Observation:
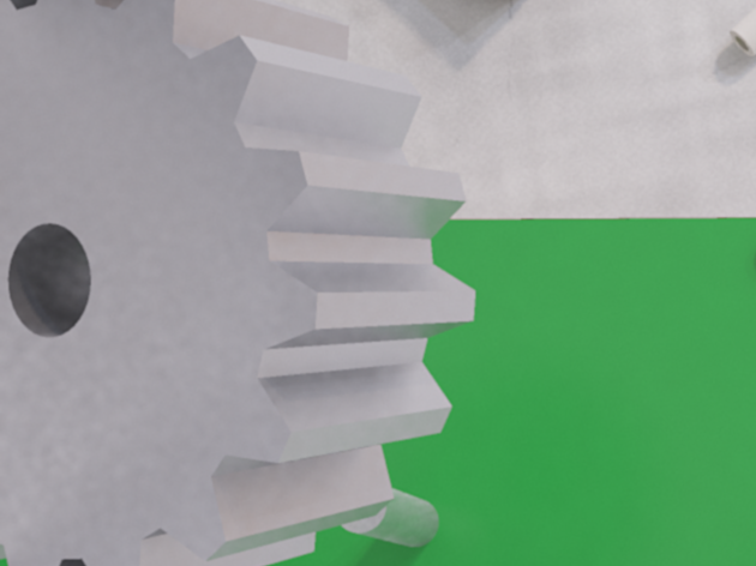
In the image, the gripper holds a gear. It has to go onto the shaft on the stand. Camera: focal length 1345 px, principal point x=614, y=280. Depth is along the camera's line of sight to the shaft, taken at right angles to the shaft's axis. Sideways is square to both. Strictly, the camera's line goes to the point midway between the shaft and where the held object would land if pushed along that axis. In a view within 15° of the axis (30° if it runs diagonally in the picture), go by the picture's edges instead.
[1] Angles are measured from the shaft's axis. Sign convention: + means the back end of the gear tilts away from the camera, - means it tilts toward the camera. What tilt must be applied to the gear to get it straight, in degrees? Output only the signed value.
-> -11.0
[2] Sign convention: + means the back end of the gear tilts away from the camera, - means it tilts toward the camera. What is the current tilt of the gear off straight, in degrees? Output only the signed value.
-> +11.0
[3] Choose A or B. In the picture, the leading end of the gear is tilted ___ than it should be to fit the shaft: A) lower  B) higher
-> B
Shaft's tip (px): x=360, y=505
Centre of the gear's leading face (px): x=234, y=280
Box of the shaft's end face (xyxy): [334, 478, 386, 532]
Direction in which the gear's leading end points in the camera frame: [0.43, 0.00, 0.90]
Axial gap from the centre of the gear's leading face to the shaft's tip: 53.0 mm
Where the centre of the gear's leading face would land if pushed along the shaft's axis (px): x=390, y=381
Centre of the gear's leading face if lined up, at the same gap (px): x=186, y=450
